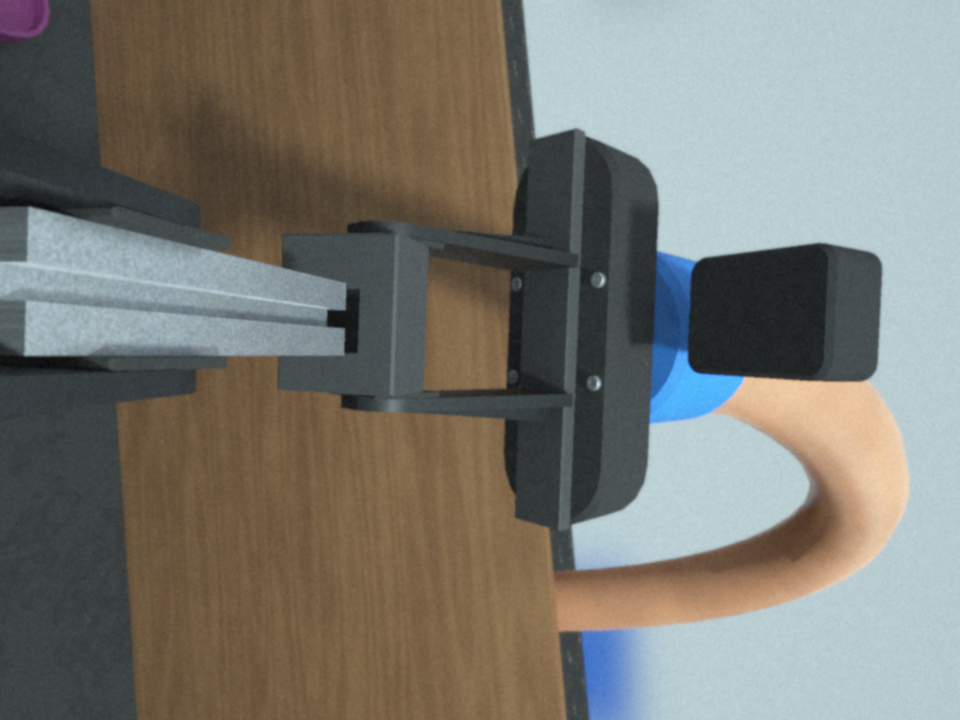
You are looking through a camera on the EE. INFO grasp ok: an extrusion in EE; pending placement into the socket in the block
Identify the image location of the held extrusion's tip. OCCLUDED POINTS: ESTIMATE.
(312, 318)
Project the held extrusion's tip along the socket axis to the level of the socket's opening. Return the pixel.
(348, 322)
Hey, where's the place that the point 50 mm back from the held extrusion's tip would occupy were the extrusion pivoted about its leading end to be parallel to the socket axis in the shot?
(130, 298)
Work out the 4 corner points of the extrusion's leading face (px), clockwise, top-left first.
(281, 282), (346, 283), (343, 355), (279, 352)
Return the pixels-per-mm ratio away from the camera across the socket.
3.8
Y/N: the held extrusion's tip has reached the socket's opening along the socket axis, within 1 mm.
no
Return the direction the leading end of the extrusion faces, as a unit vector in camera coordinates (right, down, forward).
[0.24, -0.01, 0.97]
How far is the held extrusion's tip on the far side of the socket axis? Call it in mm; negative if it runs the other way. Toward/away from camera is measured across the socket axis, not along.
-5
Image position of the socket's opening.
(329, 320)
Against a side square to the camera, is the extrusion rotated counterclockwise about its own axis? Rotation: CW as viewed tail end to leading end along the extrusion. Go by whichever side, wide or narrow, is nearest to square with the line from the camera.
yes
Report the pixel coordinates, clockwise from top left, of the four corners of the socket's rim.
(301, 287), (360, 288), (357, 353), (299, 351)
